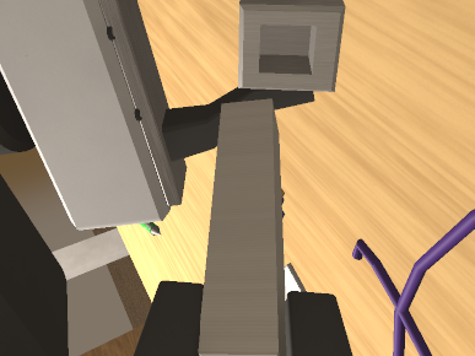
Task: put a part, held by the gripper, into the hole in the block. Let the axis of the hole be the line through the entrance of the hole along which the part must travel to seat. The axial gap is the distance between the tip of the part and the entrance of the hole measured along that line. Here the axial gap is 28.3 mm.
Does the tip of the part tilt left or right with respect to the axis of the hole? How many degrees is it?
0°
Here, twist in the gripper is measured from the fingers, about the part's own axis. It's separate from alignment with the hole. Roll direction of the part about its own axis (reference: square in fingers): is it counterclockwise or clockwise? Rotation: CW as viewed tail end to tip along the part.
Counterclockwise
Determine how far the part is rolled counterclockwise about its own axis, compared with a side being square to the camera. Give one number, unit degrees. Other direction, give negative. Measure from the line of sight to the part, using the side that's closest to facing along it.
11
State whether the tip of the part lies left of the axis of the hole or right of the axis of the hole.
Left
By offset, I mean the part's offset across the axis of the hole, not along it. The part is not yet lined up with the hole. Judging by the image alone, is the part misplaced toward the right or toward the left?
Toward the left
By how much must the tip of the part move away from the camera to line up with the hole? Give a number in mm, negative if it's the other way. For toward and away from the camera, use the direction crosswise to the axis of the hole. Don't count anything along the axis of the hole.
-8
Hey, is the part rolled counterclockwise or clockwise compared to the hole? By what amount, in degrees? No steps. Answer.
11° counterclockwise
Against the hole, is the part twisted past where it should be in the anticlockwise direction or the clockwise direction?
anticlockwise
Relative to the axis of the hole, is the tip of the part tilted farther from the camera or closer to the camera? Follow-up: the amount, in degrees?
10° closer
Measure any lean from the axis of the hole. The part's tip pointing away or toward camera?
toward
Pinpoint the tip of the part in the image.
(250, 118)
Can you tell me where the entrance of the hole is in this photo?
(286, 50)
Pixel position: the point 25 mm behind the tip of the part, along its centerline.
(249, 189)
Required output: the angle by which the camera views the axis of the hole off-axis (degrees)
27
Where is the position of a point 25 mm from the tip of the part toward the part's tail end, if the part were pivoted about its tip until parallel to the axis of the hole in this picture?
(248, 177)
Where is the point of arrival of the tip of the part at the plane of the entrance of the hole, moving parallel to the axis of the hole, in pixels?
(252, 70)
